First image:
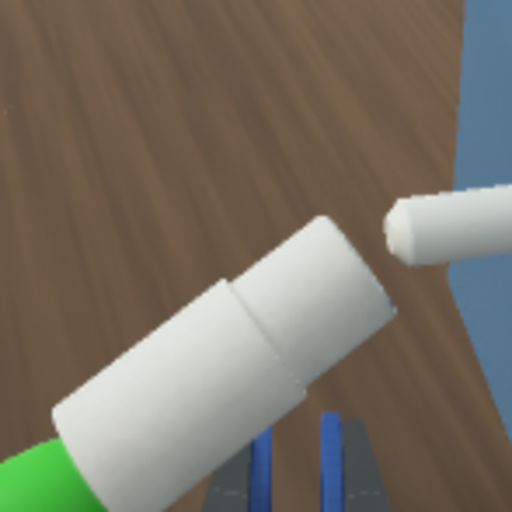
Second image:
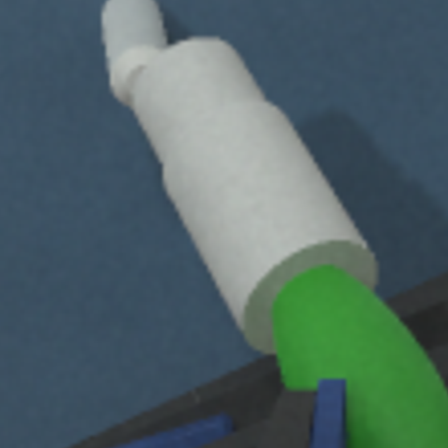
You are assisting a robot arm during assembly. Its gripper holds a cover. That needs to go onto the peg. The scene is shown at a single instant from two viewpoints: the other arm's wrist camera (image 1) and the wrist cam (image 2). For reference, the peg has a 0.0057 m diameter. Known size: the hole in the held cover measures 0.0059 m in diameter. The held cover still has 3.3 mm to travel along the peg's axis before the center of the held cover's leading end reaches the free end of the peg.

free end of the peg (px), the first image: (389, 234)
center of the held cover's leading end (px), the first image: (359, 263)
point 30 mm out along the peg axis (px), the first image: (28, 282)
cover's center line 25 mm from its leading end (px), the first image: (107, 459)
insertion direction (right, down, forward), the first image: [0.99, -0.10, 0.13]
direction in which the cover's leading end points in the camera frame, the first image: [0.80, -0.58, 0.15]
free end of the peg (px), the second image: (143, 81)
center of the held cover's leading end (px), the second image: (186, 82)
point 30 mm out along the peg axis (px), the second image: (166, 198)
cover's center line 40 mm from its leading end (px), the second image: (390, 436)
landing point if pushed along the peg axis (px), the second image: (183, 72)
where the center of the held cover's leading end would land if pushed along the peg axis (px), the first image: (399, 257)

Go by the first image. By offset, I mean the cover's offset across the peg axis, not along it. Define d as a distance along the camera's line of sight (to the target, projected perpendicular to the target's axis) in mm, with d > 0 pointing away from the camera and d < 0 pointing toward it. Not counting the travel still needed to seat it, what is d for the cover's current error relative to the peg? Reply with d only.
-2.9

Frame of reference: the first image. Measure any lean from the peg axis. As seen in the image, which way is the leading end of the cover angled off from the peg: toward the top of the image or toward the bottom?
top
